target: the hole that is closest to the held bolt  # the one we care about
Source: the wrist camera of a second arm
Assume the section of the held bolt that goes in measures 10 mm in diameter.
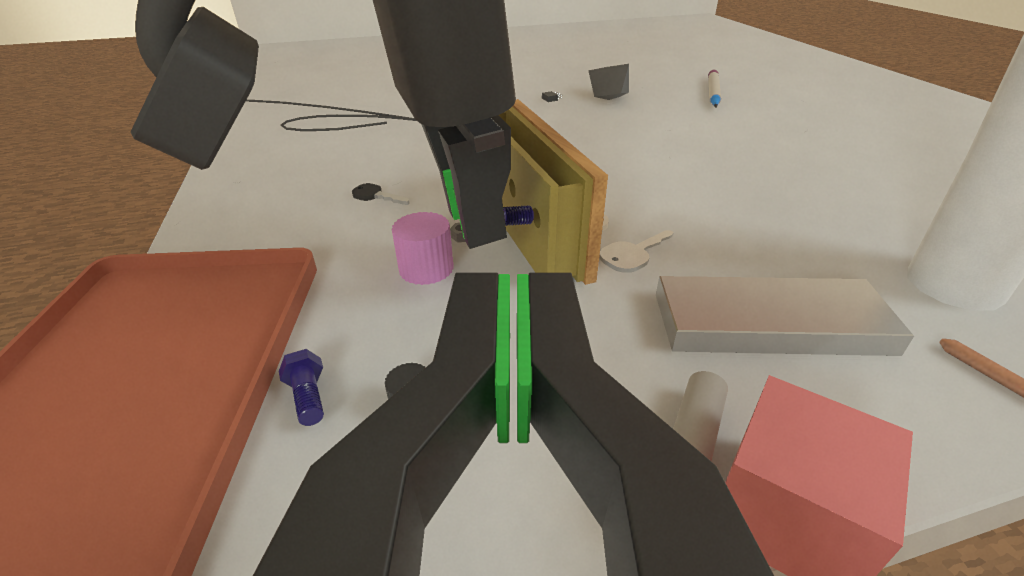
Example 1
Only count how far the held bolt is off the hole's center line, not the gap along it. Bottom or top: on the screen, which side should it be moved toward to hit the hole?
bottom
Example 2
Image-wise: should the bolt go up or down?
Down
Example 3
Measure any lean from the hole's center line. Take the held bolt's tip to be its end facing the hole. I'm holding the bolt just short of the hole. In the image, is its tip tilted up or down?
Down
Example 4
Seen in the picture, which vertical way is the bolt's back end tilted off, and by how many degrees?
Up, 6°
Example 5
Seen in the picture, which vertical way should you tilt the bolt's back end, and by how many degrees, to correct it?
Down, 6°
